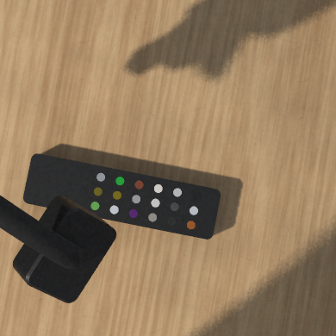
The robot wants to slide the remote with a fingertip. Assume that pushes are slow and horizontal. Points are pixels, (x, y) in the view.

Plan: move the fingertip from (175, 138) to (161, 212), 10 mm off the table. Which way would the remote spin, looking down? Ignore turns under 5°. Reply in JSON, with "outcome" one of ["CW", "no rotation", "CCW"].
{"outcome": "CW"}
